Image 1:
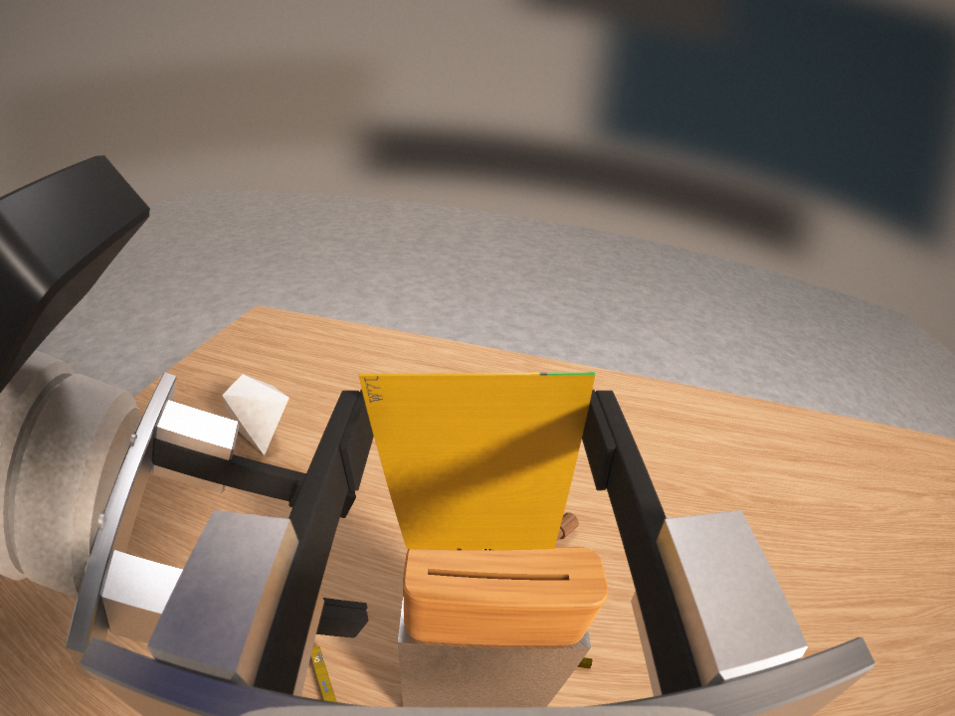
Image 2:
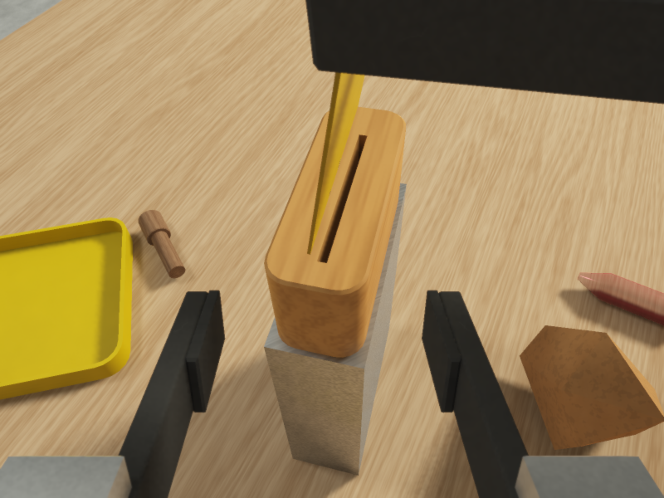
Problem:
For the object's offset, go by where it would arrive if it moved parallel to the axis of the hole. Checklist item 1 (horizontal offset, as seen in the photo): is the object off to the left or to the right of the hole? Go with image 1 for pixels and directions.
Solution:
Left
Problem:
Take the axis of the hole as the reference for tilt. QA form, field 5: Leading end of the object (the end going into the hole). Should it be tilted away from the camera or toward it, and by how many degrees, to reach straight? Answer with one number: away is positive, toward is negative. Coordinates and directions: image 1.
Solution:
-11°
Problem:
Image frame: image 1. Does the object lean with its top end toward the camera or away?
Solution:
toward
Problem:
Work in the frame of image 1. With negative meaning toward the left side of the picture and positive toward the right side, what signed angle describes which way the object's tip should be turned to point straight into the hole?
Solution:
-5°
